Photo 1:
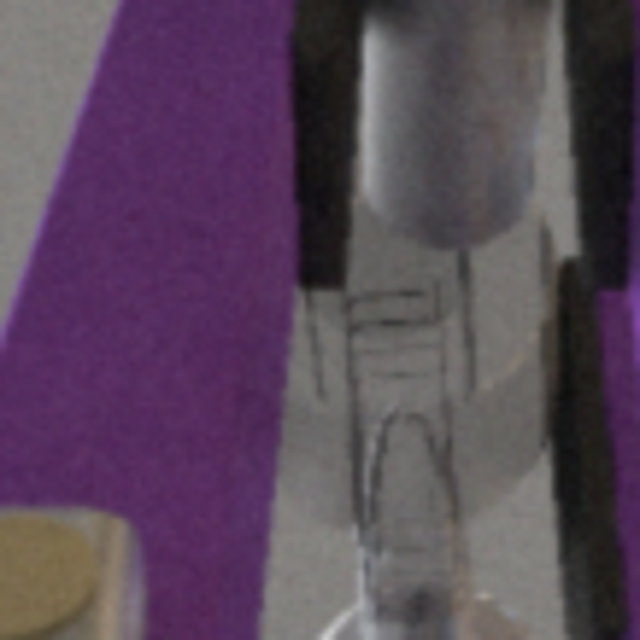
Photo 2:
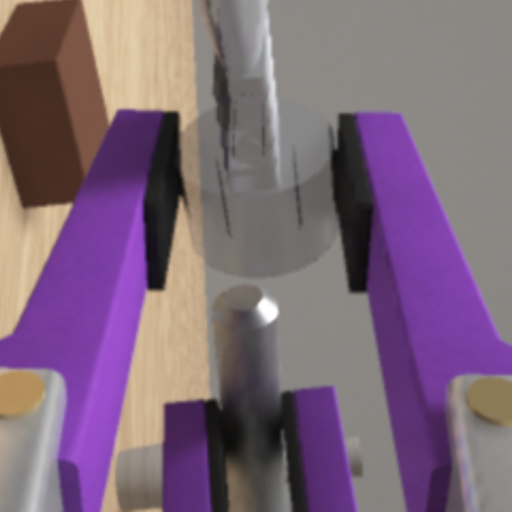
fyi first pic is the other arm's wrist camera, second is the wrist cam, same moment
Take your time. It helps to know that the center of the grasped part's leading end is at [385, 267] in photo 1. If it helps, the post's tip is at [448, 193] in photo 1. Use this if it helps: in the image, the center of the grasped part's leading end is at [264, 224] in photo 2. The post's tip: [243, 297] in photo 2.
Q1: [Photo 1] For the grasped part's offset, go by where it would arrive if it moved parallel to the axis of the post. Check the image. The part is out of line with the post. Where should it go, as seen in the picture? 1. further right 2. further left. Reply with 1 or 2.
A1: 1

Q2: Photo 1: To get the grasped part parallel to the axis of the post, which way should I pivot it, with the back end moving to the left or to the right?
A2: Left

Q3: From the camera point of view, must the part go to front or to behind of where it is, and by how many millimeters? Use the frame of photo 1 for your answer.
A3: To front, 1 mm

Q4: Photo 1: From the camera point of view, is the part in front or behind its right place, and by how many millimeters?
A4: Behind, 1 mm

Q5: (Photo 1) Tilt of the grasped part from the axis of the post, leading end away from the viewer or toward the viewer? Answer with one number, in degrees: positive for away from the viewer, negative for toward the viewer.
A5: 5

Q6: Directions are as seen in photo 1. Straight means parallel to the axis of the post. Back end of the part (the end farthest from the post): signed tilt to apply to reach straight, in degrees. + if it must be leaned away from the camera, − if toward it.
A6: 5°
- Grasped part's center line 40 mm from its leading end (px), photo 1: [415, 574]
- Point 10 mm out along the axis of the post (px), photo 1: [443, 276]
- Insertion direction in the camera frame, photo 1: [0.03, -0.64, -0.77]
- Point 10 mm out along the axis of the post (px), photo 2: [240, 242]
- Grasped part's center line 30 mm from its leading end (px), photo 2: [240, 38]
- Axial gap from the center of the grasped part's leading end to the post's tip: 12 mm
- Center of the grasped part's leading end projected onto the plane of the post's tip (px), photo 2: [267, 288]
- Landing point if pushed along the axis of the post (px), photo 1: [387, 169]

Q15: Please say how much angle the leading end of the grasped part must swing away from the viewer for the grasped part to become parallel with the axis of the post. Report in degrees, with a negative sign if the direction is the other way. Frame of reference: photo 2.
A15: -5
